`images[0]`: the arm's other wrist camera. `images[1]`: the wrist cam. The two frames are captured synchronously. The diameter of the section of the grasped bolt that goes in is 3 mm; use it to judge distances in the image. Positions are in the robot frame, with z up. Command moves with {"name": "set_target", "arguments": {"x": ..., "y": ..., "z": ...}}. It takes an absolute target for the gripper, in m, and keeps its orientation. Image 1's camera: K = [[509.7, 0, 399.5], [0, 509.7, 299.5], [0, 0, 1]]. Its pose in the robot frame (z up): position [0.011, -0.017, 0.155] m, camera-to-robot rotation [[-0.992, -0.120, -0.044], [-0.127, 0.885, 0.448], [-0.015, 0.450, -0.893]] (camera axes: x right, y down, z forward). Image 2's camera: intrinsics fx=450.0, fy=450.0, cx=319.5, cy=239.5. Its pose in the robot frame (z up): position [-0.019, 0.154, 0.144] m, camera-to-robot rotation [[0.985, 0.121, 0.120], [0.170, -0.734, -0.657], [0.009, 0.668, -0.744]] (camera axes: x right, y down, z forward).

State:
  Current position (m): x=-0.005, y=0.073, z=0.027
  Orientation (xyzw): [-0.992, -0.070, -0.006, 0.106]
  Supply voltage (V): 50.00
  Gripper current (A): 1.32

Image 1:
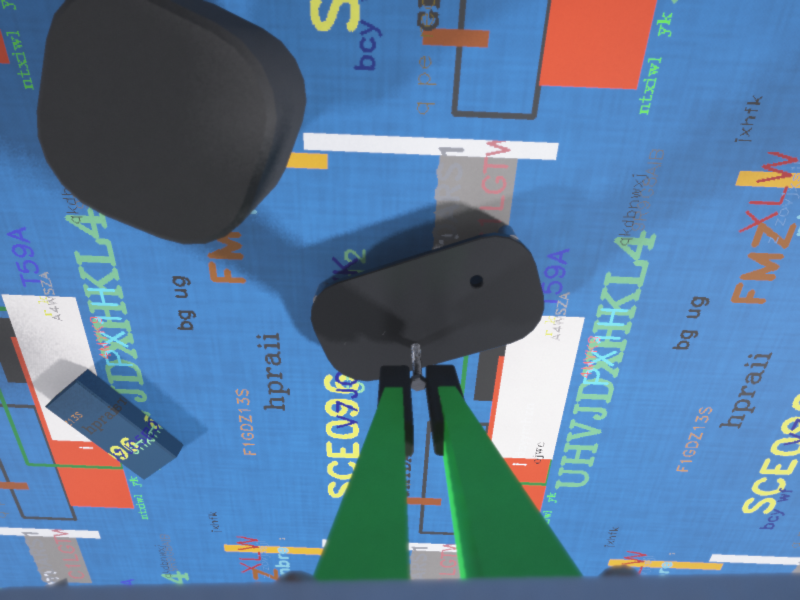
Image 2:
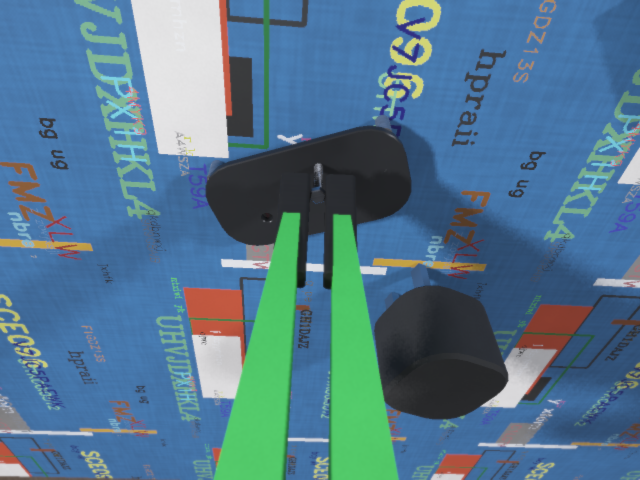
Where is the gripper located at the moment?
x=-0.005, y=0.073, z=0.027
